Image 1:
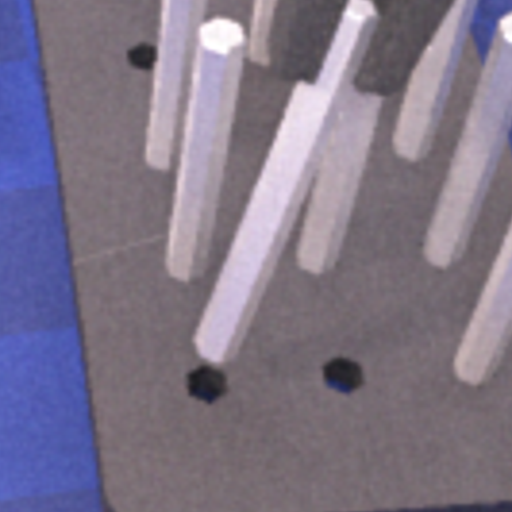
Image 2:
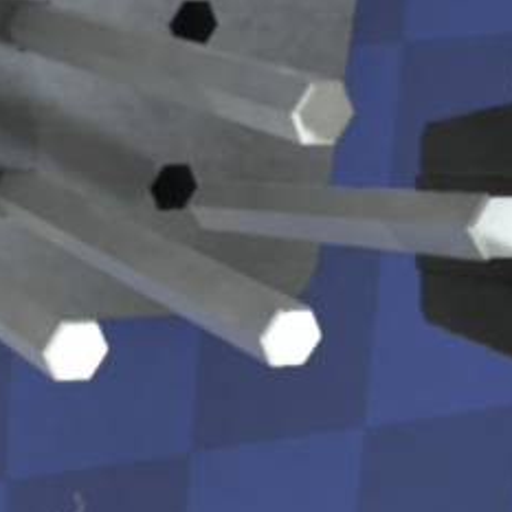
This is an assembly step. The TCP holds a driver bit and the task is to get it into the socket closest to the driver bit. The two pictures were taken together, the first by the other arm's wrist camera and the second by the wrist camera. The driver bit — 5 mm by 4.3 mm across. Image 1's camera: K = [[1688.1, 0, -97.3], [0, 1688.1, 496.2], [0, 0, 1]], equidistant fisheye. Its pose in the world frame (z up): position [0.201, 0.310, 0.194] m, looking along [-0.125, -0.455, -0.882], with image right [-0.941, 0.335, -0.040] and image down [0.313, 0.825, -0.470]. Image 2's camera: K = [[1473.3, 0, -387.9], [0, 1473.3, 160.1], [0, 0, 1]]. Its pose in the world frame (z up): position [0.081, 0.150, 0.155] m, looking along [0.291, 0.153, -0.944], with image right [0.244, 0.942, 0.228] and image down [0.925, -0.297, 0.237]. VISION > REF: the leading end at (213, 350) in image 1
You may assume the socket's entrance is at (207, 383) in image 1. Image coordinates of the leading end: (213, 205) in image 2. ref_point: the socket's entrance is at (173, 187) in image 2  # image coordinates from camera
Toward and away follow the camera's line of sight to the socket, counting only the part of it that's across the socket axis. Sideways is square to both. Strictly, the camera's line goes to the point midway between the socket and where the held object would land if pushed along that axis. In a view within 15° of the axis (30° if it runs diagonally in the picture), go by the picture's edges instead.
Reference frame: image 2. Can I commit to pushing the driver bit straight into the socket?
No. Tilt the driver bit's back end 8° down in the image and 18° farther from the camera, pivoting on its leading end. Then slide it straight in.
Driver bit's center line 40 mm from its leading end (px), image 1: (335, 56)
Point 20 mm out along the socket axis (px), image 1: (228, 283)
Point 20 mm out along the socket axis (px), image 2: (309, 245)
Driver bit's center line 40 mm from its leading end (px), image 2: (453, 223)
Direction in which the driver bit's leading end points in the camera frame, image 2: [0.00, 0.00, 1.00]
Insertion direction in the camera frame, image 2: [-0.23, -0.24, 0.94]
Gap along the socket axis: 6.8 mm
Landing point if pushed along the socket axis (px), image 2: (172, 187)
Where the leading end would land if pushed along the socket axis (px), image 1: (206, 382)
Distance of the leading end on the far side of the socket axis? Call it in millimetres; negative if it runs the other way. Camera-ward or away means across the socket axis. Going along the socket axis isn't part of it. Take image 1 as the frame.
0.2
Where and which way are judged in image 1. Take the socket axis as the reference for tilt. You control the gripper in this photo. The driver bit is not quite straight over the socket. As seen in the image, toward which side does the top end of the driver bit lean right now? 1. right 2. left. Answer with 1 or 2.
1
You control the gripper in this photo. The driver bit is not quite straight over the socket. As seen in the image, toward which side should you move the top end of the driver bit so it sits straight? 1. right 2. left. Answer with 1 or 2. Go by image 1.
2
